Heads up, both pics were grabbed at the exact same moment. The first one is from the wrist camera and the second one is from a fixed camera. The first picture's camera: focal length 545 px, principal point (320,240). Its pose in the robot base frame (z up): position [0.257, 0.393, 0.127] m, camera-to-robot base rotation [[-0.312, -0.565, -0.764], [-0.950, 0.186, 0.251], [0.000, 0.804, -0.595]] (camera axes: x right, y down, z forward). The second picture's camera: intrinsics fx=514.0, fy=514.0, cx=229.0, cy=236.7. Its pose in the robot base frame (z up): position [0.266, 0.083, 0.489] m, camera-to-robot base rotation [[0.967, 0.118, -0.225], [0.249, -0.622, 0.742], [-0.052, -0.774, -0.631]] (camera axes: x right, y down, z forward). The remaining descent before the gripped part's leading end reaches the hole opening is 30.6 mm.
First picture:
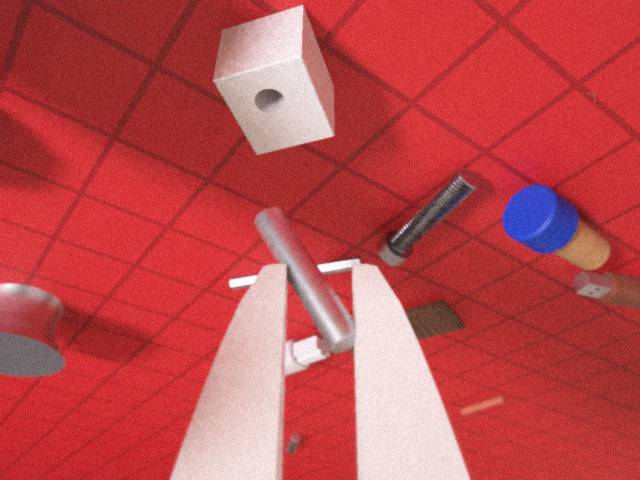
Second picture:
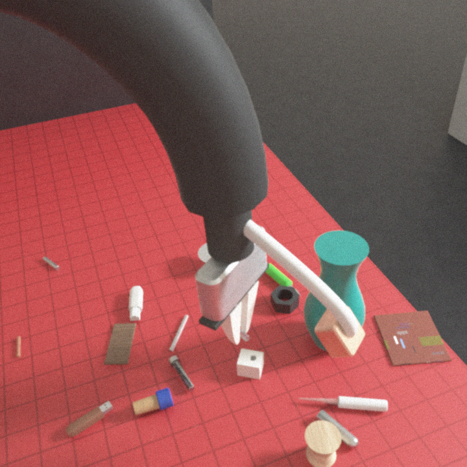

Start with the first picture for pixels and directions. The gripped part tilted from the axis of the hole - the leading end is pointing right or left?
left
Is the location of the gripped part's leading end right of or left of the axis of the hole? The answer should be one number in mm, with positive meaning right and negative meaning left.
1.5
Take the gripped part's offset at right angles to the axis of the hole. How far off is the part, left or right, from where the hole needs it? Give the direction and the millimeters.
1.5 mm right
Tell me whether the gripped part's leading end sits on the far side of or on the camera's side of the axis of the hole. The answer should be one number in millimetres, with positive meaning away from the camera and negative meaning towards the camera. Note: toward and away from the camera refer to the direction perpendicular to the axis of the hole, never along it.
6.8
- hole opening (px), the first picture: (270,101)
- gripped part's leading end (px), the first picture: (267,217)
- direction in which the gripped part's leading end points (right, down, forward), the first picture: [-0.49, -0.72, 0.50]
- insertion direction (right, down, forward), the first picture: [0.00, -0.80, 0.59]
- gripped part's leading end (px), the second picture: (246,338)
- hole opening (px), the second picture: (253,358)
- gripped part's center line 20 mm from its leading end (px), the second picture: (240,333)
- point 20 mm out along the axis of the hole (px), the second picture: (252,346)
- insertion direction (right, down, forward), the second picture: [0.05, 0.77, 0.63]
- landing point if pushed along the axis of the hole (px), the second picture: (247,355)
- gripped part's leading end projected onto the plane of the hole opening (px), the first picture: (274,123)
